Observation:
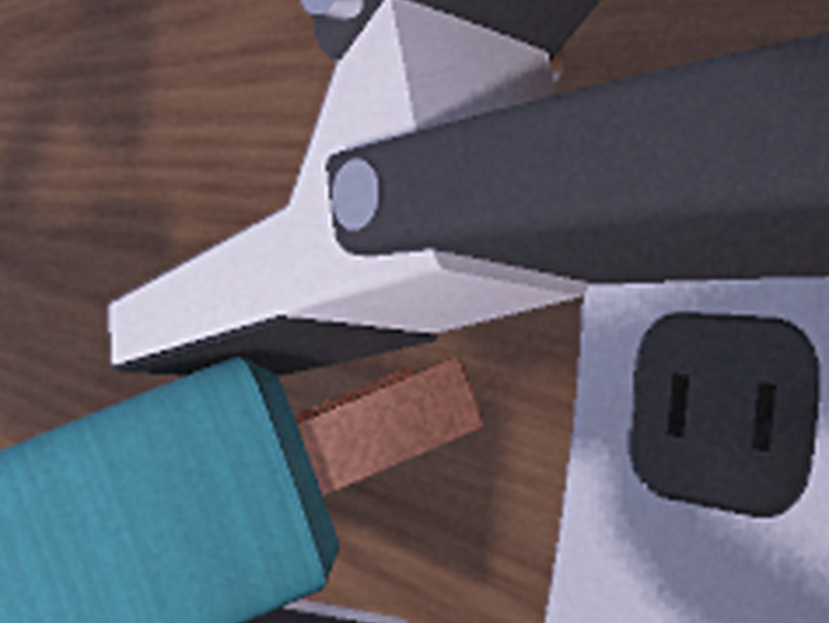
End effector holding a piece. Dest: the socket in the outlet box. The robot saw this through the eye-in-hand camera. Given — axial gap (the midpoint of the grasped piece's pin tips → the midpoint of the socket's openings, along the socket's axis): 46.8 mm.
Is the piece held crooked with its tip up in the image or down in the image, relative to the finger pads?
up
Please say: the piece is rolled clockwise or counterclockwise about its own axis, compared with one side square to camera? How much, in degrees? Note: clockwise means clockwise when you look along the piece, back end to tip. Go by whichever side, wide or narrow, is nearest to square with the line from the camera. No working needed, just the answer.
5.3 deg clockwise
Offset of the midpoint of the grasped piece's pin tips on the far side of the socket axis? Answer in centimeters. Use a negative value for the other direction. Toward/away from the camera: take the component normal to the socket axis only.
0.40
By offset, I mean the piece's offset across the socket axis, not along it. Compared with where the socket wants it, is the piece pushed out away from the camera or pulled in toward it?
Pushed out
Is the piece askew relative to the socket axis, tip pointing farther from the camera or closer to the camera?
closer
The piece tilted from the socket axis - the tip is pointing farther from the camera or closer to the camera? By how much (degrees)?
22.3 deg closer
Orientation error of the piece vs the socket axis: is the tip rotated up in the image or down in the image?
up
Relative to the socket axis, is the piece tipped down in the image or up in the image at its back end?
down
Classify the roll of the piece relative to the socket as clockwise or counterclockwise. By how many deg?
10.9 deg counterclockwise
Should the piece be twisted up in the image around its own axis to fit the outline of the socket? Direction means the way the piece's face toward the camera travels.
no
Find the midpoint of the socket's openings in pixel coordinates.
(720, 411)
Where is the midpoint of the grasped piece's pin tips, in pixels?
(445, 393)
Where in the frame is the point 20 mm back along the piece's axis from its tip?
(257, 472)
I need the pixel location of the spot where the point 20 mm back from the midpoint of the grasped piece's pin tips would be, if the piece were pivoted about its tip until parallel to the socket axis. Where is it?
(285, 372)
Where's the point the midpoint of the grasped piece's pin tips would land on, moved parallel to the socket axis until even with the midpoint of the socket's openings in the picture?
(689, 433)
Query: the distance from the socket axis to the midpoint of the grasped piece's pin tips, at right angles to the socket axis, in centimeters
0.51
